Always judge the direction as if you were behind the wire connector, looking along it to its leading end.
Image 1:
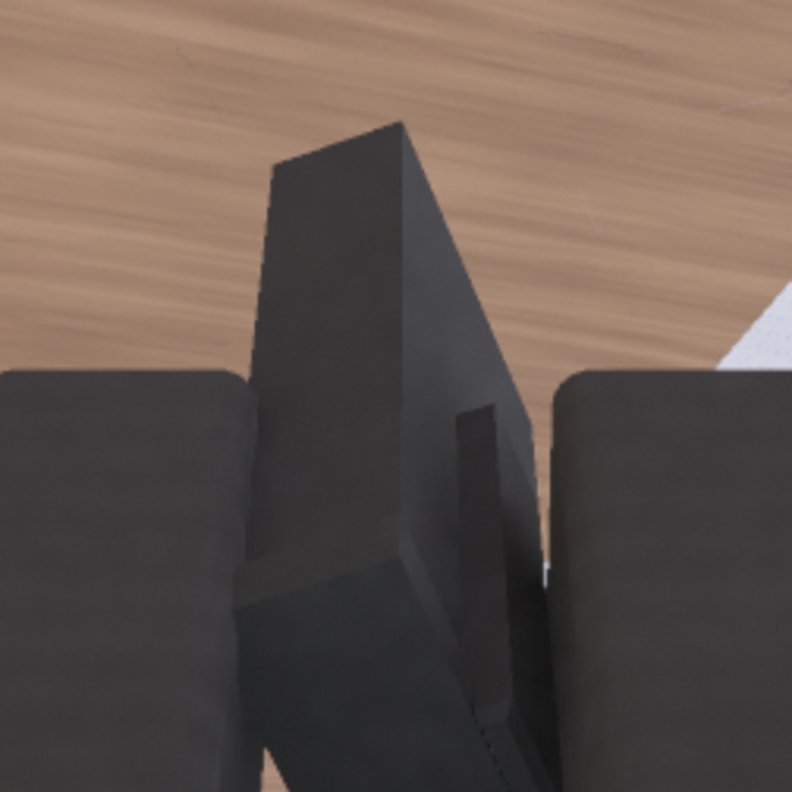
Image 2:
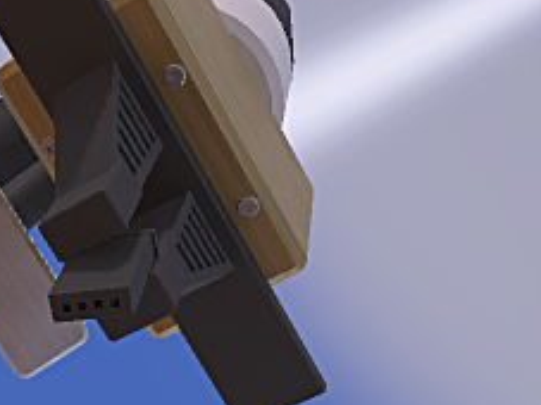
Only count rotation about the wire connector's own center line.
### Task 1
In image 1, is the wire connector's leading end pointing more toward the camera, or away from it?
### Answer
Away

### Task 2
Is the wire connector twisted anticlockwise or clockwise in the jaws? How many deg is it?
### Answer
21° anticlockwise
